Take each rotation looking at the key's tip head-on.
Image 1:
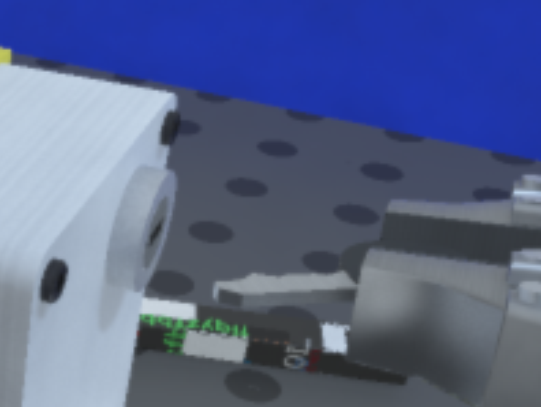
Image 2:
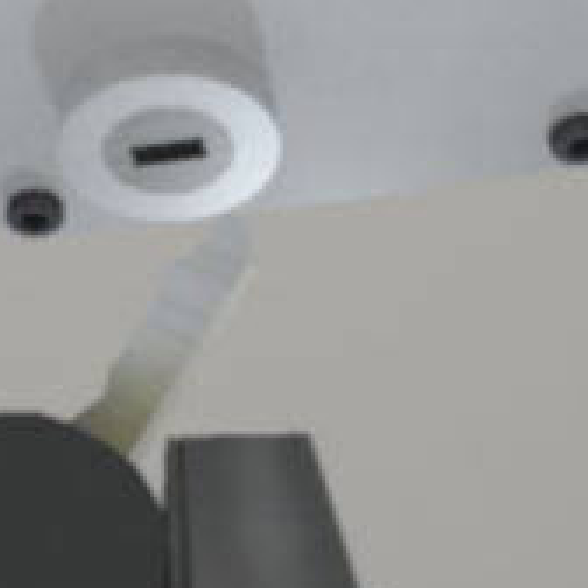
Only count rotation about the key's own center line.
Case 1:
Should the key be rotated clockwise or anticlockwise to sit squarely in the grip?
anticlockwise

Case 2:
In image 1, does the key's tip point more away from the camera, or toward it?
toward
